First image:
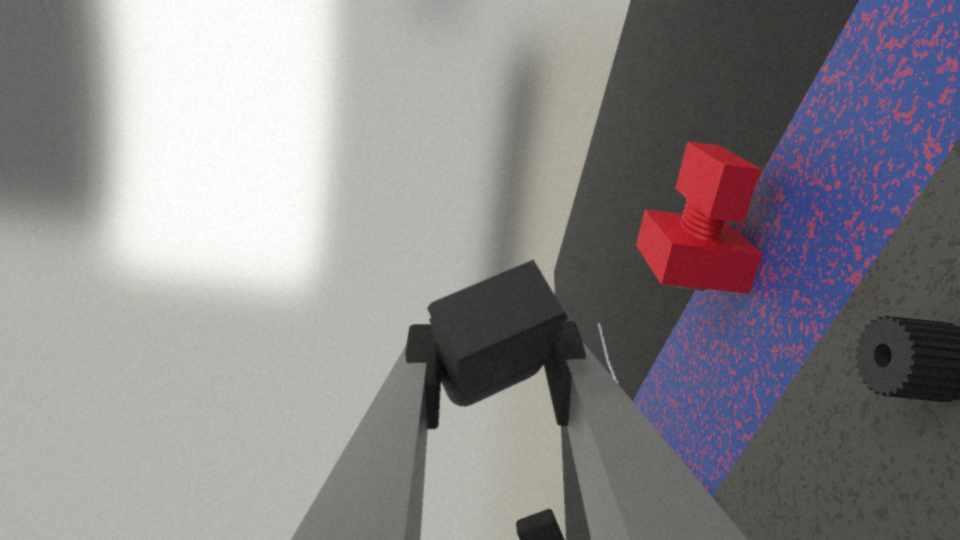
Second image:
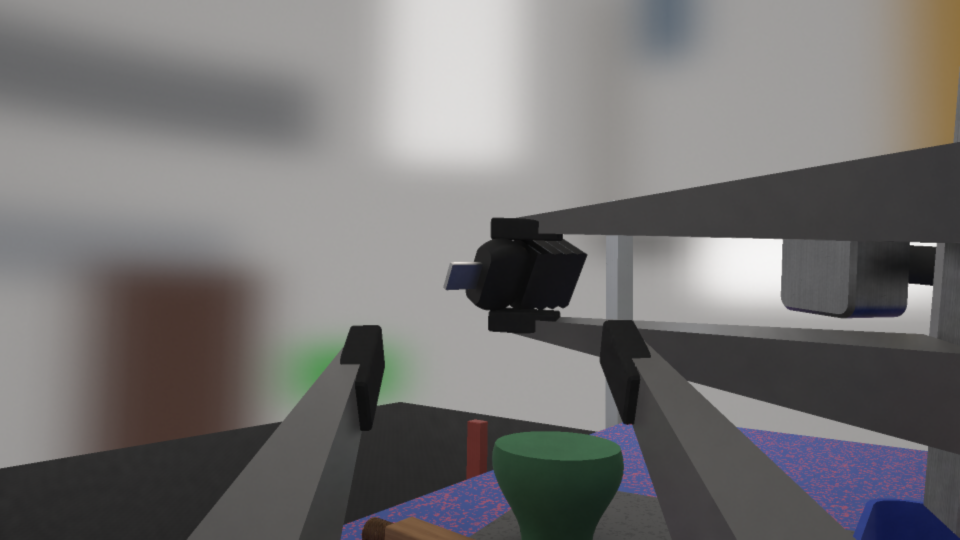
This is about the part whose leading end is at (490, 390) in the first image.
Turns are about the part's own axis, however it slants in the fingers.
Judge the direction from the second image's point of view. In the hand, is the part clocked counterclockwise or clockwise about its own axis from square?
Clockwise
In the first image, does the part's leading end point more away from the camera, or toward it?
Away
